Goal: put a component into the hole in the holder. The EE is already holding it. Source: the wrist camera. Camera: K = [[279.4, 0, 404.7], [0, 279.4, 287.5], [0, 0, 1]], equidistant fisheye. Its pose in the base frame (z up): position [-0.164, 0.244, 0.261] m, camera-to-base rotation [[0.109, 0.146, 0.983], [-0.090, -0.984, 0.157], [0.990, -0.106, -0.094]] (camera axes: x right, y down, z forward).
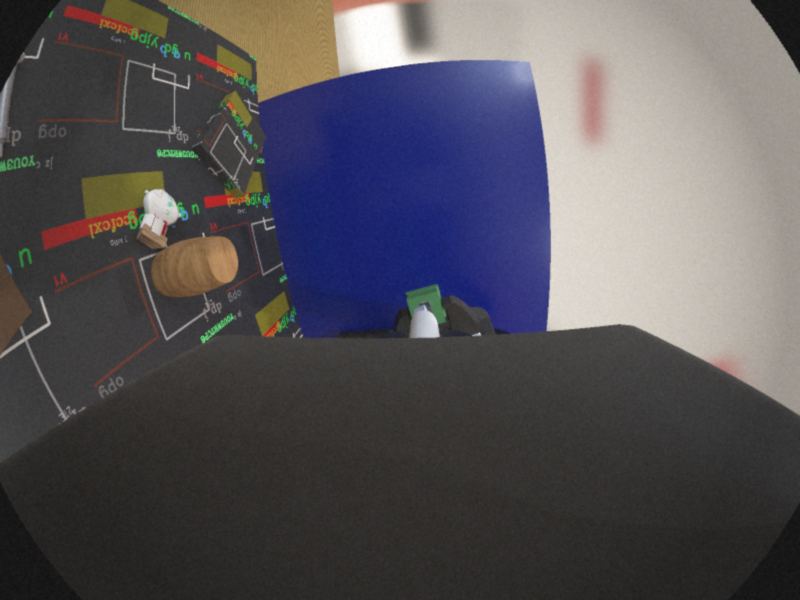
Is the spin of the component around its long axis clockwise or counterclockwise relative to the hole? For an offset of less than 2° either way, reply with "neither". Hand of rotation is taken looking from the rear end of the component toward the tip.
Counterclockwise
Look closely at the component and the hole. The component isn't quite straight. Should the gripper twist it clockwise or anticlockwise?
clockwise
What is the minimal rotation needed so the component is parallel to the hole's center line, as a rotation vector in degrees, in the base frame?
[0, 0, -1]
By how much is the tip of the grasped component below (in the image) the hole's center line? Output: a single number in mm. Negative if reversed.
-3
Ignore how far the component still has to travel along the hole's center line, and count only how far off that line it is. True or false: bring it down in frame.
True
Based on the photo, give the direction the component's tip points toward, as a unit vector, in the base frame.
[0.95, 0.31, -0.02]
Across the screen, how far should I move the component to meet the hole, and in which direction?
2 mm to the right
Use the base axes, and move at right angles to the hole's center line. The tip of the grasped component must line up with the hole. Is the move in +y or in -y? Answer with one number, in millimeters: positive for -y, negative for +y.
+3
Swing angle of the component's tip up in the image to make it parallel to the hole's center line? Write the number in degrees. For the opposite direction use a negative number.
-1
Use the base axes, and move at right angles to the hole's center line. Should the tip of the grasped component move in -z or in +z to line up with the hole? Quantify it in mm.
+z, 1 mm
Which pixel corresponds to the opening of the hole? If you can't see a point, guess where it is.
(426, 311)
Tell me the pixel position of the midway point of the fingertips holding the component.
(424, 337)
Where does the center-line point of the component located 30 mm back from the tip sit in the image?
(424, 332)
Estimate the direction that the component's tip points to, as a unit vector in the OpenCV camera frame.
[0.06, -0.17, 0.98]
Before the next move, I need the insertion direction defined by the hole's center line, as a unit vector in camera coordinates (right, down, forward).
[0.06, -0.15, 0.99]
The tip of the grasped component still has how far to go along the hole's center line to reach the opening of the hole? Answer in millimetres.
Hard to tell from nearly end-on: probably 19 to 39 mm. A side view would help.
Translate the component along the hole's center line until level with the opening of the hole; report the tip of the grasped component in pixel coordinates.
(423, 306)
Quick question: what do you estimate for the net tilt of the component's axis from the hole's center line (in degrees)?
1°
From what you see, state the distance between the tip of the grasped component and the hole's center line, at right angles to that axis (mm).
3 mm
